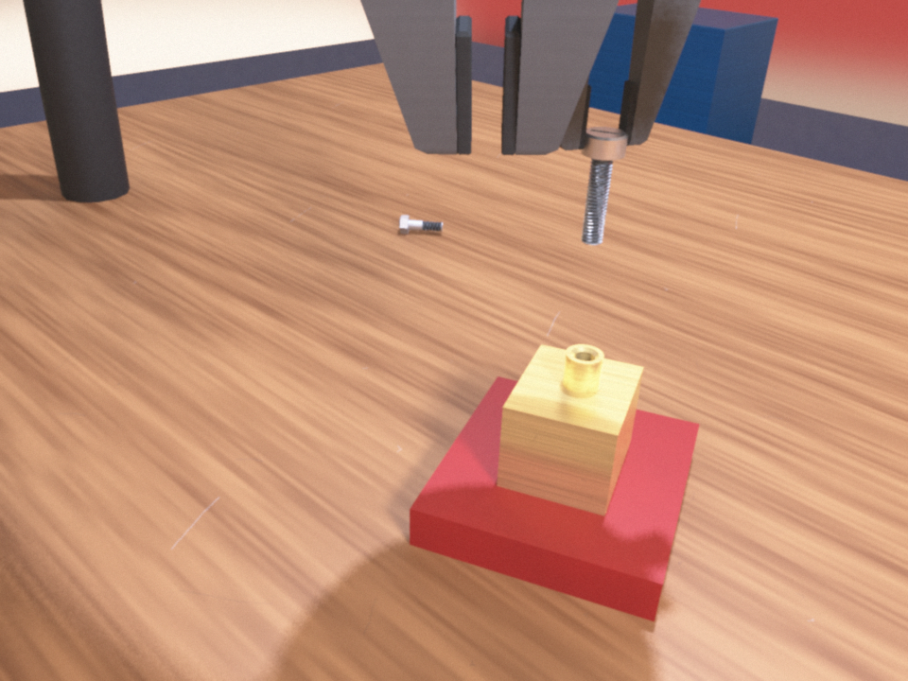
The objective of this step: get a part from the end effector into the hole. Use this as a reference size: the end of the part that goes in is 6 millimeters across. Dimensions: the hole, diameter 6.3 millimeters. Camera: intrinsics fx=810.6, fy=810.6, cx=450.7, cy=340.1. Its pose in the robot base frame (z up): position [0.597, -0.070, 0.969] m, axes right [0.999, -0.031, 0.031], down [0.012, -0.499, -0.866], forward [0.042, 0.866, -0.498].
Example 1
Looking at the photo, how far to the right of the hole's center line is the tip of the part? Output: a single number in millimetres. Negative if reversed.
-2.2
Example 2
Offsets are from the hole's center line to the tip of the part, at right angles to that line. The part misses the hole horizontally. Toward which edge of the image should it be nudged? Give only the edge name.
right
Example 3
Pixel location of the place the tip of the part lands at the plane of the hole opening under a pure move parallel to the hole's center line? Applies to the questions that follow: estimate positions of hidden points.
(576,362)
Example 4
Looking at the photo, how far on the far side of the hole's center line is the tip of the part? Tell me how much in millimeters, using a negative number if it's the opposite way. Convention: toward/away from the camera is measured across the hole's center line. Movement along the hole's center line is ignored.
-6.0
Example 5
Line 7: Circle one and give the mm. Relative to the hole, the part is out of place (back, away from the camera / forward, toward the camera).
Forward, toward the camera, 6.0 mm
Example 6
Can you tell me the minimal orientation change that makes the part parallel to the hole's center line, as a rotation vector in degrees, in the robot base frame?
[0, 0, 0]
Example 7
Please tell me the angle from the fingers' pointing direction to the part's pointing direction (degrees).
0.3 deg
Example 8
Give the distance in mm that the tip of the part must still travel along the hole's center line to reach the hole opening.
39.0 mm
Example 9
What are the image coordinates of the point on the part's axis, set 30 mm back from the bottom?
(605,133)
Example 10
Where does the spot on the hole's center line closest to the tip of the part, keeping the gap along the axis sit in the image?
(600,234)
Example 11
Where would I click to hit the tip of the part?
(591,241)
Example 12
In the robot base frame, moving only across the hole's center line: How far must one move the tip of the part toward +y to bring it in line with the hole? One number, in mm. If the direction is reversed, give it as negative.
5.3
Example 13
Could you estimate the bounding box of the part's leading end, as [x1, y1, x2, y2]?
[581, 237, 602, 245]
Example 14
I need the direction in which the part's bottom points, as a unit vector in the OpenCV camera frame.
[-0.03, 0.86, 0.50]
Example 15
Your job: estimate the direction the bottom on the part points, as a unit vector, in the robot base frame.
[0.00, 0.01, -1.00]
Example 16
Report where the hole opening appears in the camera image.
(584,353)
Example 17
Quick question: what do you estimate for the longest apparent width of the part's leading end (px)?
21 px
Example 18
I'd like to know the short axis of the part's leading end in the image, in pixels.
8 px
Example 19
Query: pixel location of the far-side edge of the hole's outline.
(585,348)
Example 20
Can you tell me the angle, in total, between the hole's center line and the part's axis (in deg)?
0.3 deg
